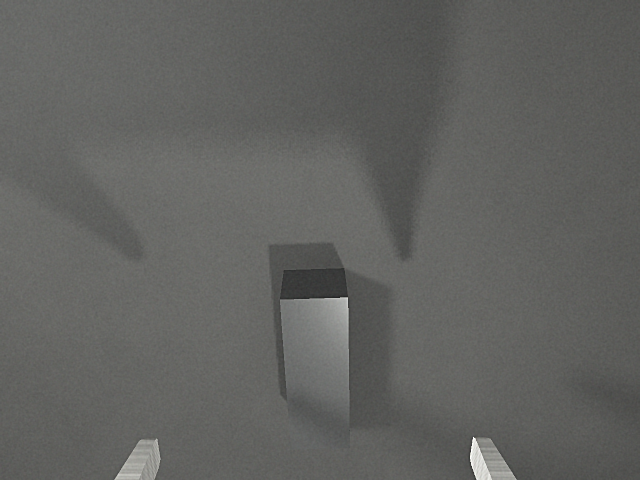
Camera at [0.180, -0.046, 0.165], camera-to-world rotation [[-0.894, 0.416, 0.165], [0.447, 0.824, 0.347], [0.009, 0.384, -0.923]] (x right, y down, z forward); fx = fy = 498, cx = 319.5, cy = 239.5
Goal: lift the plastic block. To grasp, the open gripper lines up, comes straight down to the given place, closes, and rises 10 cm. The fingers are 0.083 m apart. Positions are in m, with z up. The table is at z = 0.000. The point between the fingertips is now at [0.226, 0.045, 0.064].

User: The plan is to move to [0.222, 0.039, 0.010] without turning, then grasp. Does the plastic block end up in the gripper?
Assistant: Yes

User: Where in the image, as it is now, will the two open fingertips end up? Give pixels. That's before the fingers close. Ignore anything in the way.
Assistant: [201, 317] and [432, 316]

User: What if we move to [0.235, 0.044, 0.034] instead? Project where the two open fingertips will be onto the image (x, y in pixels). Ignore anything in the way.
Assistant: [160, 385] and [416, 385]

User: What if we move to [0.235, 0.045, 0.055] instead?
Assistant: [139, 437] and [431, 436]

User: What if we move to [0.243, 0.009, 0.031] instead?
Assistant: [75, 306] and [347, 305]

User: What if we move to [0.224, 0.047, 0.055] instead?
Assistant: [176, 428] and [469, 426]

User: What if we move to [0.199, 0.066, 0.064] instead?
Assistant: [283, 467] and [588, 465]
